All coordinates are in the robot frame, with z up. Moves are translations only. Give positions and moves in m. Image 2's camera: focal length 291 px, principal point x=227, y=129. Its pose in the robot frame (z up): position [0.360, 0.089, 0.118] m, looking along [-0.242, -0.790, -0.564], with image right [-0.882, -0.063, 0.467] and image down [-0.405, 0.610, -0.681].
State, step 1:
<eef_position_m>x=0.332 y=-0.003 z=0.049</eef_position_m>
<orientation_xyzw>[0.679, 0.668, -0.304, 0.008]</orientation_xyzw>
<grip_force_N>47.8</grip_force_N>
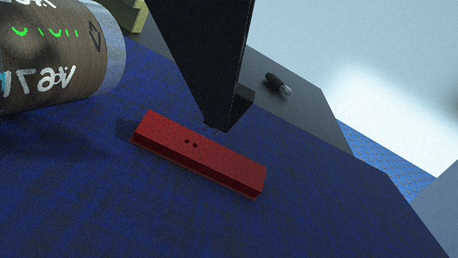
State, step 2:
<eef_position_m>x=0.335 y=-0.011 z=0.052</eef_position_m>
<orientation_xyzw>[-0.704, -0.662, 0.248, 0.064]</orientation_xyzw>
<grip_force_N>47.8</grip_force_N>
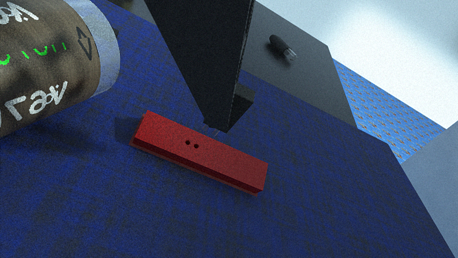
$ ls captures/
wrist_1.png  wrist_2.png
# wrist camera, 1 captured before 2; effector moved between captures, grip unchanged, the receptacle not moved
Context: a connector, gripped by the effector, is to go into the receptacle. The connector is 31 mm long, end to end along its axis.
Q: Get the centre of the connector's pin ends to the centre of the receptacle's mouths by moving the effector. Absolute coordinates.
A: x=0.335 y=-0.030 z=0.025

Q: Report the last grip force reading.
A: 47.8 N

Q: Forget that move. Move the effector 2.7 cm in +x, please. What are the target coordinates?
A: x=0.362 y=-0.011 z=0.052
